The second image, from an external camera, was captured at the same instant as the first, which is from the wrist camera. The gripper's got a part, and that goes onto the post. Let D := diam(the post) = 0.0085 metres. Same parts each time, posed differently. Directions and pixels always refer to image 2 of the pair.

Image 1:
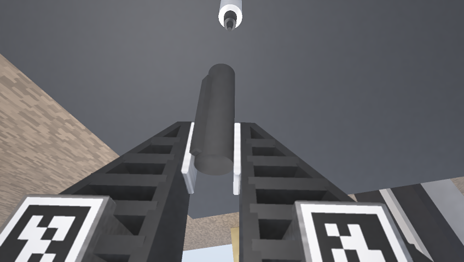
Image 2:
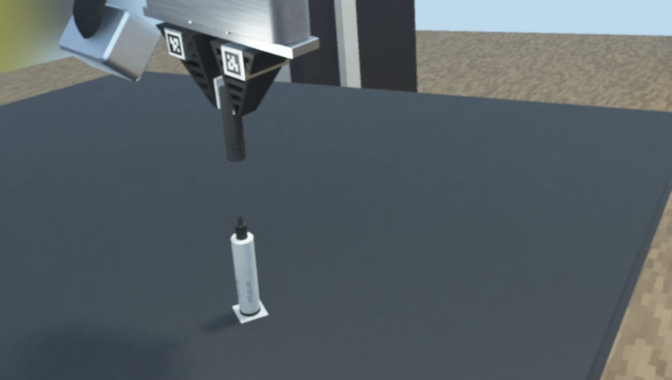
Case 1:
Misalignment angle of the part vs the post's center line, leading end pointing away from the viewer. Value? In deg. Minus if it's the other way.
0

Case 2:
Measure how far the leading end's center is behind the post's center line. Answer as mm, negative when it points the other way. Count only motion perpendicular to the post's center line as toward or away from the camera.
-1.1

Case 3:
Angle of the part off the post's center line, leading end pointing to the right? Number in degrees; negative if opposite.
0

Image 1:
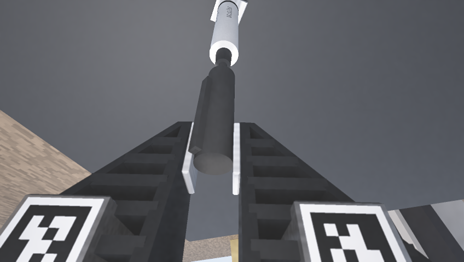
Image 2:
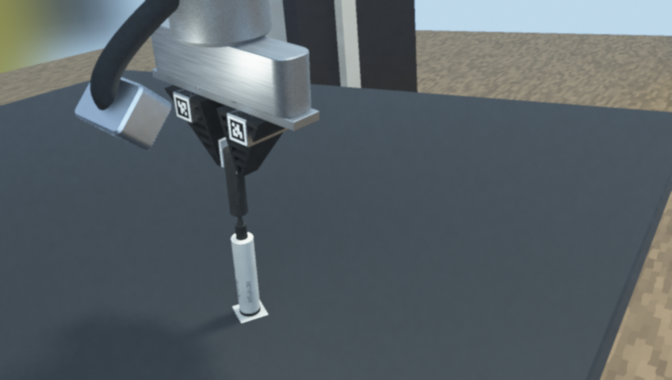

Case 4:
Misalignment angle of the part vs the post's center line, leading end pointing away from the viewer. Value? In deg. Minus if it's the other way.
0

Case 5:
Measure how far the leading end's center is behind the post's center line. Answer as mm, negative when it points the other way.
0.0

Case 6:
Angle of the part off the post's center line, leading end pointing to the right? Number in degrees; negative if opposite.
0

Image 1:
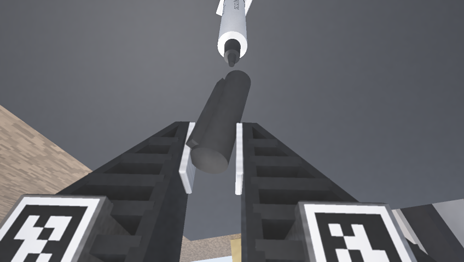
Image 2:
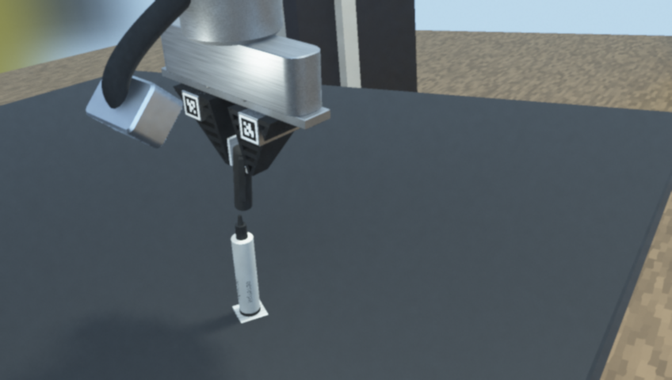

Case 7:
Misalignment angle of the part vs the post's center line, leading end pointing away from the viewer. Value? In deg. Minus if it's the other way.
11

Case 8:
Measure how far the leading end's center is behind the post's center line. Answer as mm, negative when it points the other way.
6.3

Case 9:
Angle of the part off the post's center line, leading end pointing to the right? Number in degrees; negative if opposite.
-3

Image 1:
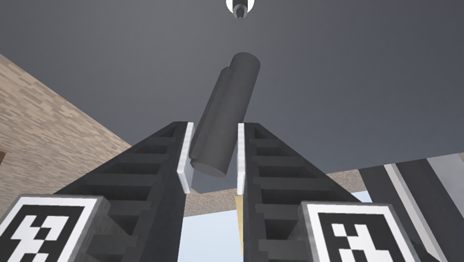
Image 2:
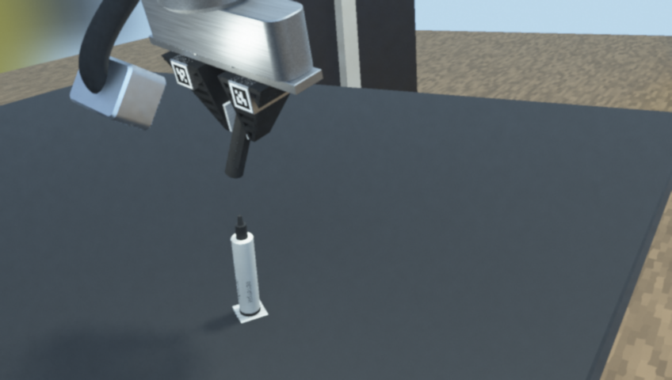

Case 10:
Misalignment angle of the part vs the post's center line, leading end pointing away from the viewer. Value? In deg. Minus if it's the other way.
9

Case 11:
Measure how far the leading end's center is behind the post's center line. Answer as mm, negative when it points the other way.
2.7

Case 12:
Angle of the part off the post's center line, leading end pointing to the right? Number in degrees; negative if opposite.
-14

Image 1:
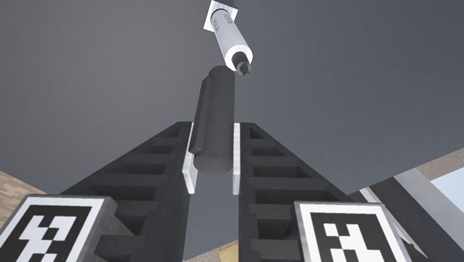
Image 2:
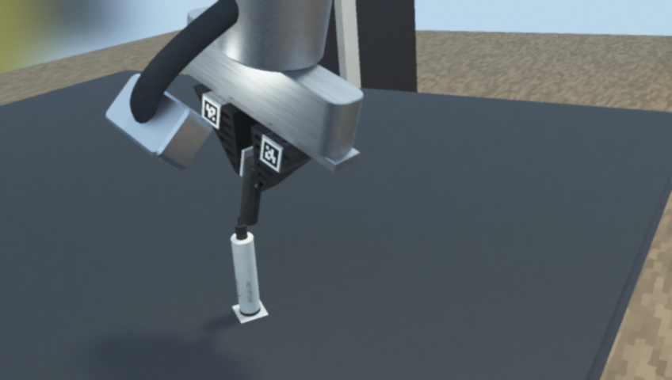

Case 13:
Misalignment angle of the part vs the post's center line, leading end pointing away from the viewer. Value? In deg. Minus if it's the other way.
9

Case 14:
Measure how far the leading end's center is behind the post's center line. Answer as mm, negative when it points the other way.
-11.7

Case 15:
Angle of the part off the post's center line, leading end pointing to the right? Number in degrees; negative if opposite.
-9
